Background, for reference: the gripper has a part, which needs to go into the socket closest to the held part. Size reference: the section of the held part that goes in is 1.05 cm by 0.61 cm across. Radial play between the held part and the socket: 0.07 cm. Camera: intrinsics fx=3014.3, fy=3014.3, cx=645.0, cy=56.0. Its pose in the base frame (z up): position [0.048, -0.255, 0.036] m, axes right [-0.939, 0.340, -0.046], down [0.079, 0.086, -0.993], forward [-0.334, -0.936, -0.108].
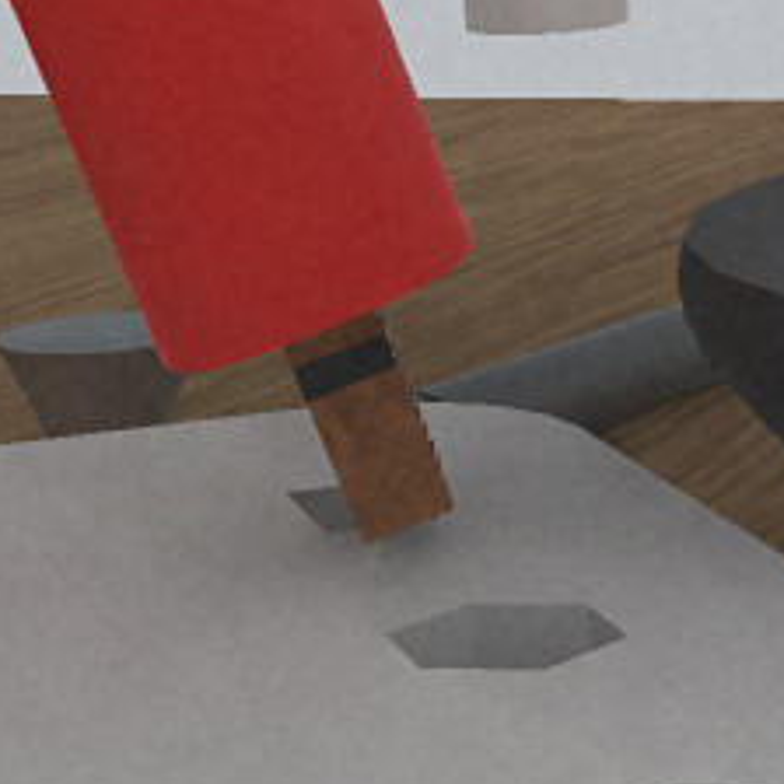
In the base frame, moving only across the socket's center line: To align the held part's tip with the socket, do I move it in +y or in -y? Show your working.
Move right ≈ -2.9 mm, along [-0.97, 0.24, 0.00]
Move away from the camera ≈ 8.7 mm, along [-0.24, -0.97, 0.00]
y: -2.9 × 0.24 + 8.7 × -0.97 = -9.1 mm
Final answer: -y
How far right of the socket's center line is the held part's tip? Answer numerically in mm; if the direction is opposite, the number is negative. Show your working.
Lower end at (403, 501), socket at (360, 505)
Gap along the axis ≈ 2.3 mm
Pushed straight in, it lands at (405, 536)
Its miss has a component of 43.4 px right
Scale that way ≈ 15.21 px/mm
Offset = 43.4 / 15.21 = 2.9 mm
Final answer: 2.9
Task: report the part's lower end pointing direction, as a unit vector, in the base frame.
[-0.32, -0.02, -0.95]
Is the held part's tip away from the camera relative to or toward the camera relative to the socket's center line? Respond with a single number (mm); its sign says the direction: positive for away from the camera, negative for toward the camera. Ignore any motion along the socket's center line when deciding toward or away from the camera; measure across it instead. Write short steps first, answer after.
Lower end at (403, 501), socket at (360, 505)
Gap along the axis ≈ 2.3 mm
Pushed straight in, it lands at (405, 536)
Its miss has a component of 33.8 px toward the camera
Scale that way ≈ 3.87 px/mm
Offset = 33.8 / 3.87 = 8.7 mm
Final answer: -8.7
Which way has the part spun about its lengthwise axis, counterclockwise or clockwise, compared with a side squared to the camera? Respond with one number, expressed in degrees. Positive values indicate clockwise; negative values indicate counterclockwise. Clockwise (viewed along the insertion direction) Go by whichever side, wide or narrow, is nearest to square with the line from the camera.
2
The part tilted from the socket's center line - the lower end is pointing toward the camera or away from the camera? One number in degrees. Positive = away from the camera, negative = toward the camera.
6
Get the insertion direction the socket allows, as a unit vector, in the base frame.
[0.00, 0.00, -1.00]
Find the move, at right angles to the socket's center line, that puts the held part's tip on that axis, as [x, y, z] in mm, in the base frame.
[0.6, -9.2, 0.0]
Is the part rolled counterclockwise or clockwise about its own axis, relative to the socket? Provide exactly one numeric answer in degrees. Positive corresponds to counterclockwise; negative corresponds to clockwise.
-11
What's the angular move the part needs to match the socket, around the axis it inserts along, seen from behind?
11 degrees counterclockwise
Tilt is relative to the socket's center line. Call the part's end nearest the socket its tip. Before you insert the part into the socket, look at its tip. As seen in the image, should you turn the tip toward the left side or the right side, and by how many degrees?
The left side, 18 degrees
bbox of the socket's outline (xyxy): [285, 478, 439, 533]
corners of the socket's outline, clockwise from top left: (285, 492), (391, 478), (439, 518), (327, 533)
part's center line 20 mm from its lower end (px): (290, 222)
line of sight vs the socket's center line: 76 deg
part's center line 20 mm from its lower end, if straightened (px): (386, 195)
